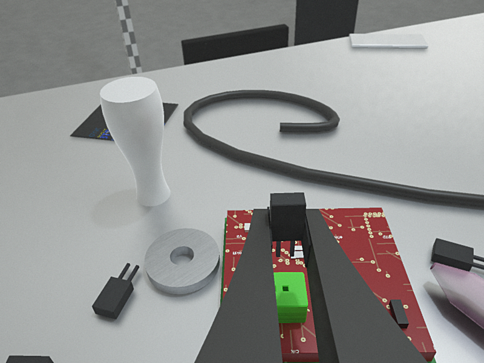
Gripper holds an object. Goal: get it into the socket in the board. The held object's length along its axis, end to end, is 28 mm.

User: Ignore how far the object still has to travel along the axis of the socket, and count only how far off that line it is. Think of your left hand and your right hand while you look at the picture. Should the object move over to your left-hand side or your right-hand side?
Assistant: It should move over to the left-hand side.
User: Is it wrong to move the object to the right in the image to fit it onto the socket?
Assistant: Yes
